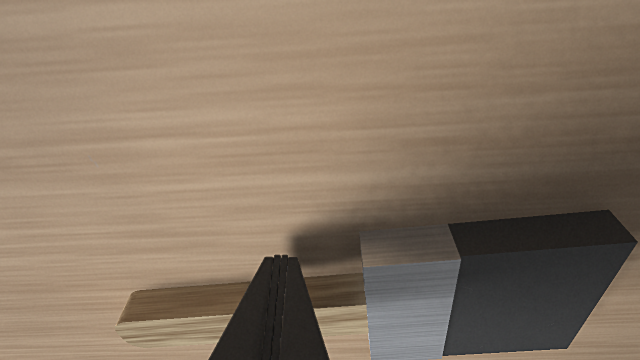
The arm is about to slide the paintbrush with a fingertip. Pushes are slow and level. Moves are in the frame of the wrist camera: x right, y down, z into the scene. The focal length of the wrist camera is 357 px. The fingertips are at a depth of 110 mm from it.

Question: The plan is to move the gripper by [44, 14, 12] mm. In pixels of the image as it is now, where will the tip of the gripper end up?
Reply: [415, 304]

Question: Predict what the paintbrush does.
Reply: It slides along with almost no turn.
